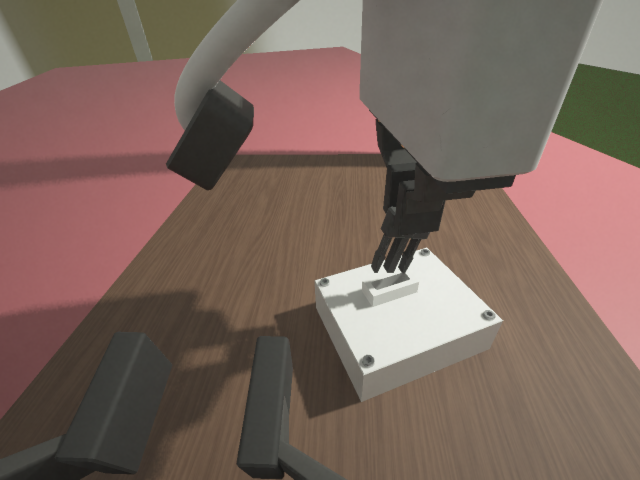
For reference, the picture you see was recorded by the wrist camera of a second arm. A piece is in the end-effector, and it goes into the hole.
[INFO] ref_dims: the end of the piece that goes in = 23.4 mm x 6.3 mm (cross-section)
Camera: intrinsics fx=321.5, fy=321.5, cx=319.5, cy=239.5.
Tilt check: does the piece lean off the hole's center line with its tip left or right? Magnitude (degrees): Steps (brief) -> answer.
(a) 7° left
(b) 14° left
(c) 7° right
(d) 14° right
Tip at [388, 269]
20 mm back along its center line: [399, 243]
If it were straight, that would be at [391, 243]
The difference has a component of 8.5 px right
At about 1.81 px/mm, that's 8.5 / 1.81 = 4.7 mm
Its top leans asin(4.7 / 20) = 14° that way, so its tip points left
Final answer: b

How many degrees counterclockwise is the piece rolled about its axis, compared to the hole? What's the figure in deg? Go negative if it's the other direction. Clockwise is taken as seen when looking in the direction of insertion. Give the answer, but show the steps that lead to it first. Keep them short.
Across its tip, its midline runs from [372, 269] to [403, 270]
Matched to the hole, that would run from [373, 271] to [402, 268]
So it's rolled about 7° clockwise
Final answer: -7

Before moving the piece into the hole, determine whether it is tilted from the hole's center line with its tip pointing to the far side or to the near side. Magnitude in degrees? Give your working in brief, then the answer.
Tip at [388, 269]
20 mm back along its center line: [399, 243]
If it were straight, that would be at [391, 243]
The difference has a component of 2.9 px to the far side
At about 1.07 px/mm, that's 2.9 / 1.07 = 2.7 mm
Its top leans asin(2.7 / 20) = 8° that way, so its tip points to the near side
Final answer: 8° to the near side

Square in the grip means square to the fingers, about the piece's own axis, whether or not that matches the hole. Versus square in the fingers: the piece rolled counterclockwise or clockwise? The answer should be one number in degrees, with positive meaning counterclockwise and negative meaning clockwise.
5

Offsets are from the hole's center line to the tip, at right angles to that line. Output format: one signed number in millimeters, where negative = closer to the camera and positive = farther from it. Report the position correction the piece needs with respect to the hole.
1.7

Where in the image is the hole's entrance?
[390, 280]

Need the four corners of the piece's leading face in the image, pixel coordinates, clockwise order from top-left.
[370, 266], [400, 266], [405, 273], [374, 273]

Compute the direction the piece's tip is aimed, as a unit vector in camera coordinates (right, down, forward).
[-0.22, 0.81, 0.53]

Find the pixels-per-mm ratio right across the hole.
1.6

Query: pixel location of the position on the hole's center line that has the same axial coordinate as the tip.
[392, 268]

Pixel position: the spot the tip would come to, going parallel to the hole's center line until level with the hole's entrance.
[386, 282]
